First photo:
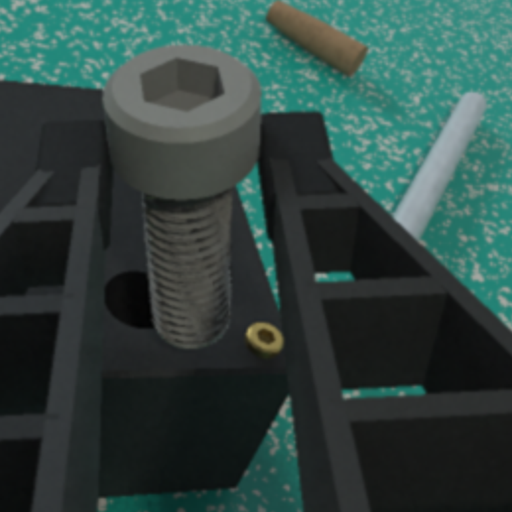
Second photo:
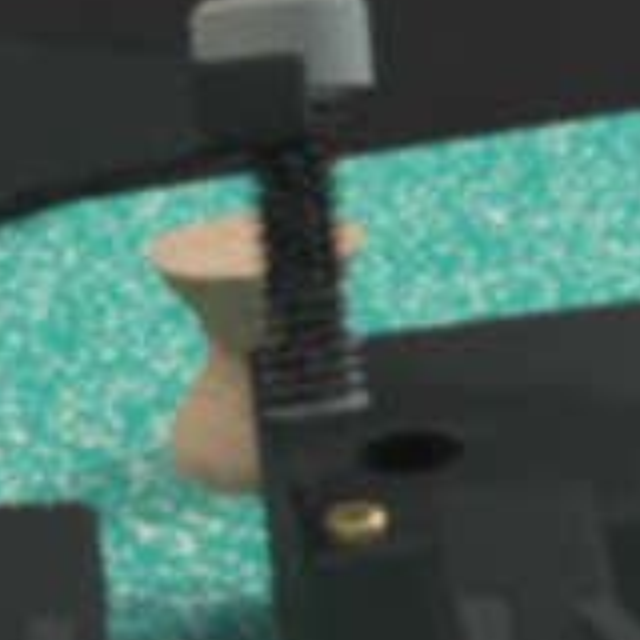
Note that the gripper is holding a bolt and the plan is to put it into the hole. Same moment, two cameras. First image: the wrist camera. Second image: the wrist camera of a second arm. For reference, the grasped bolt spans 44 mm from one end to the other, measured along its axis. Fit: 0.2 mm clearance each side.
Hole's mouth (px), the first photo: x=140, y=299
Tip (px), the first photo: x=192, y=318
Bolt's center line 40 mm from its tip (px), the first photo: x=182, y=109
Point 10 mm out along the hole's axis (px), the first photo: x=154, y=257
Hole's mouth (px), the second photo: x=409, y=452
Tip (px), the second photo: x=316, y=410
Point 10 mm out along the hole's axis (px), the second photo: x=403, y=369
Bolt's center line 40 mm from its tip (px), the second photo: x=280, y=35
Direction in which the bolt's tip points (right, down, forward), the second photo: [0.09, 0.98, 0.19]
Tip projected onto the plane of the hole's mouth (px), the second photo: x=322, y=479
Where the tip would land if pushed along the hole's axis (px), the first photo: x=178, y=351
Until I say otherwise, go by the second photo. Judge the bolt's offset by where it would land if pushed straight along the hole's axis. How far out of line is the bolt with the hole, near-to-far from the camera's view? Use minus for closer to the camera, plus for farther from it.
-5.7 mm
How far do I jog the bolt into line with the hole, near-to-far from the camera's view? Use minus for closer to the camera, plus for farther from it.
+5.7 mm
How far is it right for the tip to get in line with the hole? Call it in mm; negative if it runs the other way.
10.0
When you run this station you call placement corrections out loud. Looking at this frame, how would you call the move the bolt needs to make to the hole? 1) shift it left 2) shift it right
2
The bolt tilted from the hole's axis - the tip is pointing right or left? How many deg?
Right, 1 degree
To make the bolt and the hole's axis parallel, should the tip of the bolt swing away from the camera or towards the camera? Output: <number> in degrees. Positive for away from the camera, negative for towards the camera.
16
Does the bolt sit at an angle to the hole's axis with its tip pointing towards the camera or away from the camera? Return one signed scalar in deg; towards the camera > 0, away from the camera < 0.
16
